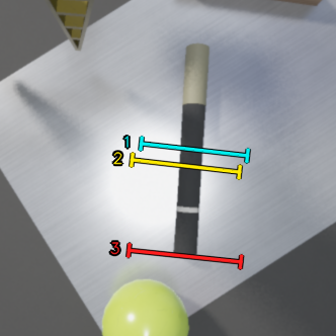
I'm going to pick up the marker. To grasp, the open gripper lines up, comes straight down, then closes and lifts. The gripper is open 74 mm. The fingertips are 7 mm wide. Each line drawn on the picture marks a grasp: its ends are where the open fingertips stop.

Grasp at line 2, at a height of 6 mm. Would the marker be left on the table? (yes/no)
no
